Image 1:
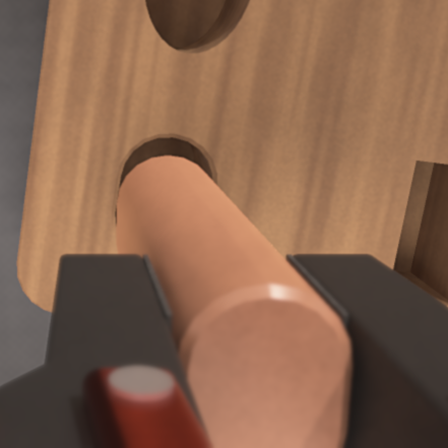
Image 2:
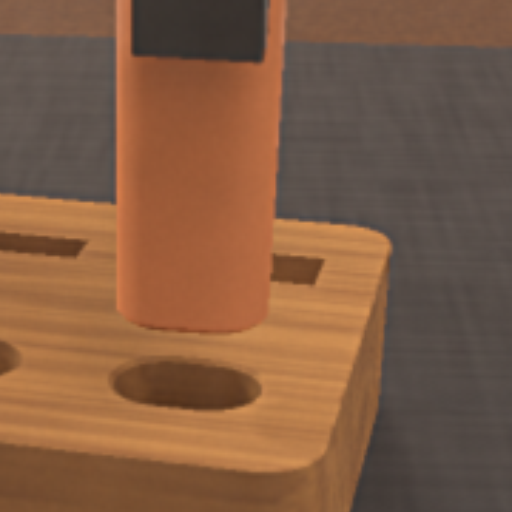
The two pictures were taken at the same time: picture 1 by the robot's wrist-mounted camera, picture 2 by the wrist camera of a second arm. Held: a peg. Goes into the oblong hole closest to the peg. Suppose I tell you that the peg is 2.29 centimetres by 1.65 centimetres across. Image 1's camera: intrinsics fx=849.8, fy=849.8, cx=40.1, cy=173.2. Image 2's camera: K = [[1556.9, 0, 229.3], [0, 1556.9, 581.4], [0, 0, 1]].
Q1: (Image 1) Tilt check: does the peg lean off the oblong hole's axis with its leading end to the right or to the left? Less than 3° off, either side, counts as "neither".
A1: neither

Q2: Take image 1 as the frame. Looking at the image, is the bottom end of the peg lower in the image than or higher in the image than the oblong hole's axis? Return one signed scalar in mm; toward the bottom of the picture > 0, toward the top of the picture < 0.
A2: +0.8

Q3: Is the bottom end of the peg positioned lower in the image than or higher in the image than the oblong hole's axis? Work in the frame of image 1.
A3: lower

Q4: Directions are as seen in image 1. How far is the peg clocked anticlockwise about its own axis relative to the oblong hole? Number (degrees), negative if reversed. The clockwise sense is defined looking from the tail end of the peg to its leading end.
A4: +7

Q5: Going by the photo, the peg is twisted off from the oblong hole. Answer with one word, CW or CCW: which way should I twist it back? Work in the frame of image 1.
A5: CW

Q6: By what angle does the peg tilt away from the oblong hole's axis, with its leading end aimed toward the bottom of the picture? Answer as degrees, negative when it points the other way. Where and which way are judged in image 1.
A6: -1

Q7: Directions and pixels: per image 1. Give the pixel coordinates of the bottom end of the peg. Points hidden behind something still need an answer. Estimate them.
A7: (164, 221)

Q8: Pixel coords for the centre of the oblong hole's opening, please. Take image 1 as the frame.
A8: (164, 200)

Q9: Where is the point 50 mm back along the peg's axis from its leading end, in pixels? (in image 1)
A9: (229, 338)

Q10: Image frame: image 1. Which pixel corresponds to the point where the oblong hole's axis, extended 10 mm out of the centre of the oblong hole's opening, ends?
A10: (171, 213)

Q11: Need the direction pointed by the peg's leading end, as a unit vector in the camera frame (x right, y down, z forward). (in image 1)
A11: [0.00, -0.21, 0.98]

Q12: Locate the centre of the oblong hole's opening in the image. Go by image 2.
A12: (187, 382)

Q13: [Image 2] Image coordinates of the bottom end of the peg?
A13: (192, 313)

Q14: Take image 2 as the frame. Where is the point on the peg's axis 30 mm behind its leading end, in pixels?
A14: (198, 113)

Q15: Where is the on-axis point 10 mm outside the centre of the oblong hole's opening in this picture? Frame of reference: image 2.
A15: (187, 322)

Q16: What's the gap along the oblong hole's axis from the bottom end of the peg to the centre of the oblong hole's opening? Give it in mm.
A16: 12.0 mm

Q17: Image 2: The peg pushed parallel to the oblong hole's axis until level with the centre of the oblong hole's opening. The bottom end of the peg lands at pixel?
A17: (191, 386)

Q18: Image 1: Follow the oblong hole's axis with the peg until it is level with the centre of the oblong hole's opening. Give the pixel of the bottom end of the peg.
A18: (156, 205)
